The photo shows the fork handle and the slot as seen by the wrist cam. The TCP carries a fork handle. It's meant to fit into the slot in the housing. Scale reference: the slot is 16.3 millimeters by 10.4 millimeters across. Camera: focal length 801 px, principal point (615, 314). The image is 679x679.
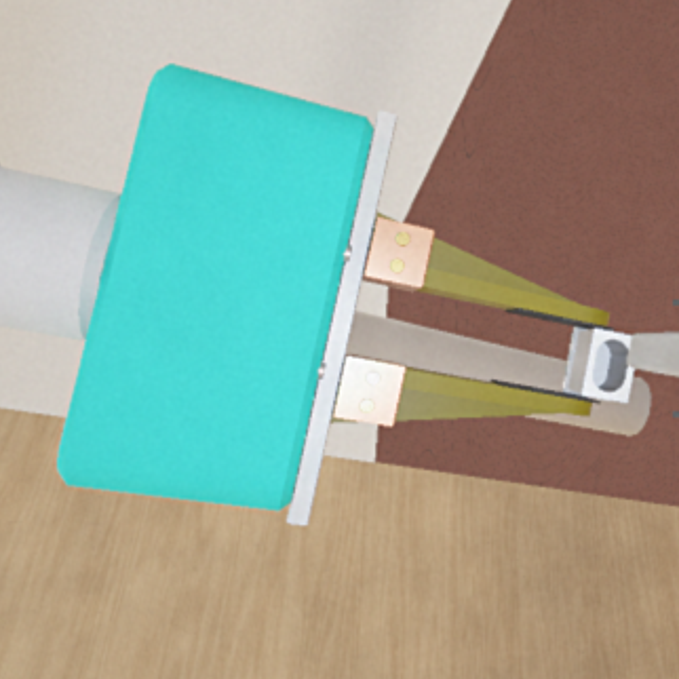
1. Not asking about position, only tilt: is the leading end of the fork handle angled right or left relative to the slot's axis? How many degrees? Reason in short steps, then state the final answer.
Leading end at (632, 350)
30 mm back along its center line: (656, 352)
If it were straight, that would be at (657, 350)
The difference has a component of 0.4 px left
At about 4.02 px/mm, that's 0.4 / 4.02 = 0.1 mm
Its tail end leans asin(0.1 / 30) = 0° that way
Answer: 0 deg
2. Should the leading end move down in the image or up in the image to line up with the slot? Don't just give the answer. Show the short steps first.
Leading end at (632, 350), slot at (611, 365)
Gap along the axis ≈ 16.7 mm
Pushed straight in, it lands at (621, 350)
Its miss has a component of 15.1 px up in the image
Scale that way ≈ 3.34 px/mm
Offset = 15.1 / 3.34 = 4.5 mm
Answer: Down
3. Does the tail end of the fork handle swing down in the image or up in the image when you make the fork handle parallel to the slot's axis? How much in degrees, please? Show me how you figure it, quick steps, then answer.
Leading end at (632, 350)
30 mm back along its center line: (656, 352)
If it were straight, that would be at (657, 350)
The difference has a component of 2.0 px down in the image
At about 4.13 px/mm, that's 2.0 / 4.13 = 0.5 mm
Its tail end leans asin(0.5 / 30) = 1° that way, so its leading end points up in the image
Answer: Up, 1 deg
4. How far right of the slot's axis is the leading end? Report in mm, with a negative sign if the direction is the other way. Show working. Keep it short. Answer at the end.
Leading end at (632, 350), slot at (611, 365)
Gap along the axis ≈ 16.7 mm
Pushed straight in, it lands at (621, 350)
Its miss has a component of 10.4 px right
Scale that way ≈ 3.29 px/mm
Offset = 10.4 / 3.29 = 3.2 mm
Answer: 3.2
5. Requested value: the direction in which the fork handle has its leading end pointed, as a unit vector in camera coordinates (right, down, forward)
[-0.17, 0.03, 0.98]
